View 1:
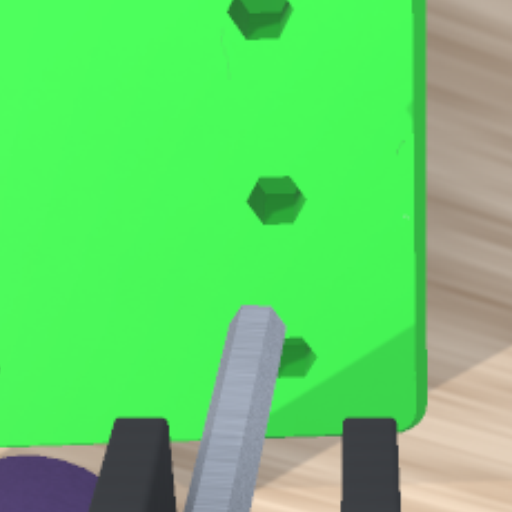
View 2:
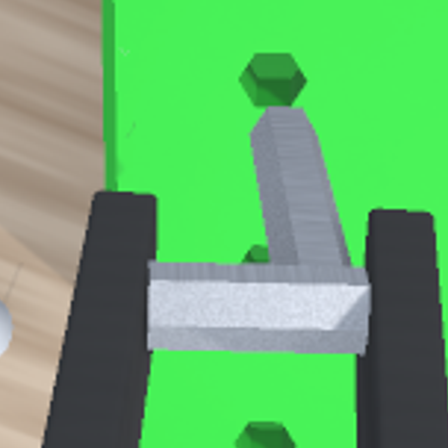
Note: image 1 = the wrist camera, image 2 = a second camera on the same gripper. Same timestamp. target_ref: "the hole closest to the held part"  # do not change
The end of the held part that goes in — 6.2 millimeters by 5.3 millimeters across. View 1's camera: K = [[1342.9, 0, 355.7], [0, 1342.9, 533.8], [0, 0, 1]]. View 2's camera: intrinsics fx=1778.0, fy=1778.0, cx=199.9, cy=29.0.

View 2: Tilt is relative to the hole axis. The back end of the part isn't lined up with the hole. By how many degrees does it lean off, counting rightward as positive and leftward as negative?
+6°
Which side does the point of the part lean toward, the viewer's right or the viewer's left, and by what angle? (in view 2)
The viewer's left, 6°
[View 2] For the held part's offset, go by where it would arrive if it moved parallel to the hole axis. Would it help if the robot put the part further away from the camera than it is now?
Yes
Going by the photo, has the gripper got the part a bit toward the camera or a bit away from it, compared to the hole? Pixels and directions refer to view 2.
A bit toward the camera, 3.8 mm.
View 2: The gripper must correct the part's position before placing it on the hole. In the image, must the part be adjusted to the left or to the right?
To the left
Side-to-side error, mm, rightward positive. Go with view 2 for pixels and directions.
1.4 mm
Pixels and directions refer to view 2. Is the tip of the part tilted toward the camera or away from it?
away
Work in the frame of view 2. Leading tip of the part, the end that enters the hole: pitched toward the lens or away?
Away
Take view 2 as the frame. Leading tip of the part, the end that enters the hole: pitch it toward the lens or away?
Toward the lens
